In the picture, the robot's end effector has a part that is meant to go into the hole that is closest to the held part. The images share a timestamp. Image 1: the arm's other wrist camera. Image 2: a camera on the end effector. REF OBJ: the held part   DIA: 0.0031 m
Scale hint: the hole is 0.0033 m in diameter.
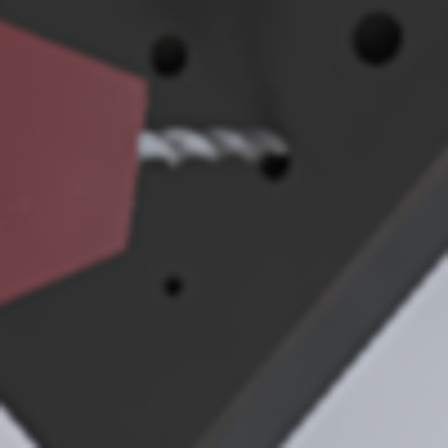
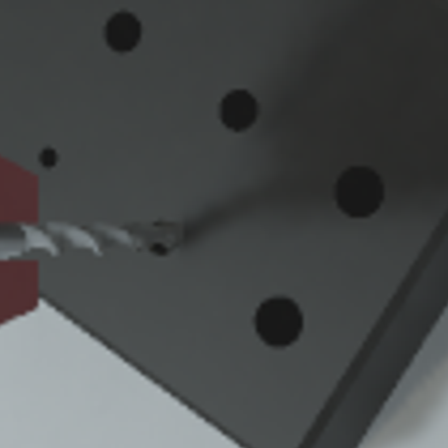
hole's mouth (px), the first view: [273, 164]
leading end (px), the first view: [274, 143]
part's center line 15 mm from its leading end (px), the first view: [204, 146]
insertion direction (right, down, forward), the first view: [0.35, 0.08, 0.93]
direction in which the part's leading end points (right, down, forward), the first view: [0.32, -0.01, 0.95]
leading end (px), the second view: [177, 236]
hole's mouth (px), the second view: [160, 238]
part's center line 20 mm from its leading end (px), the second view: [81, 238]
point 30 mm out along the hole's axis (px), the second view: [30, 230]
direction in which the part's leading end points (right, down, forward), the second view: [0.38, 0.00, 0.92]
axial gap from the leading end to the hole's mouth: 0.3 mm
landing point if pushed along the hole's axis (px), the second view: [178, 236]
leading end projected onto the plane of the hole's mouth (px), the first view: [275, 143]
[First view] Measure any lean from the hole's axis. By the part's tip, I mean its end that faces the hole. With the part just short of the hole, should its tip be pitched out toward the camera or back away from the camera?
Out toward the camera
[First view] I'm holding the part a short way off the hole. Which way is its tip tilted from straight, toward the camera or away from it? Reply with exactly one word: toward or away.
away
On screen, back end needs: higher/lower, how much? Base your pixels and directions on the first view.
Higher, 5°
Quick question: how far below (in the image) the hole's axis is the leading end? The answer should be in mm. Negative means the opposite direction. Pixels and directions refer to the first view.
-2.0
